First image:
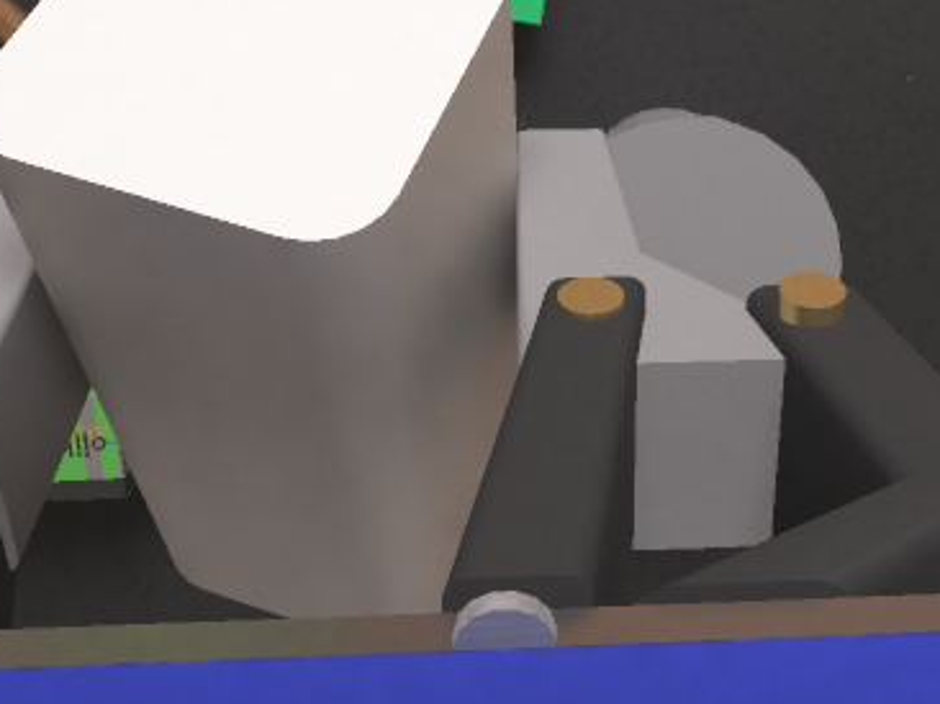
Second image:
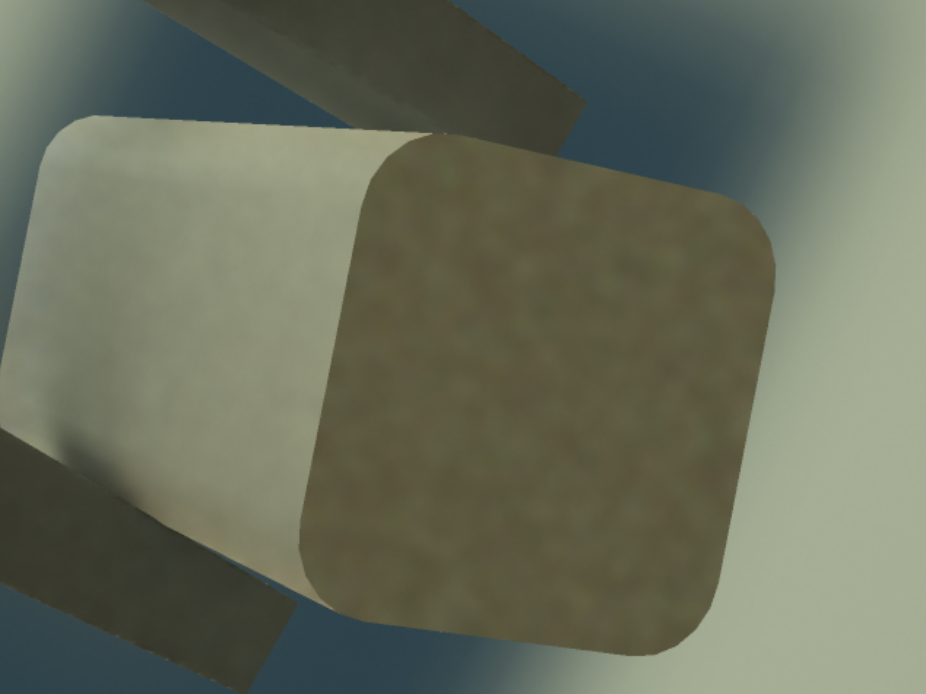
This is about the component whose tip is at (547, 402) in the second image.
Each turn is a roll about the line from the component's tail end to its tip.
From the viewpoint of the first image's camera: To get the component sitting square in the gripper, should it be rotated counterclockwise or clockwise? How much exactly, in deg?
Counterclockwise, 21 degrees
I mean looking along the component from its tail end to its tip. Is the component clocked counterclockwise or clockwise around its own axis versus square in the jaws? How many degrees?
Clockwise, 21 degrees
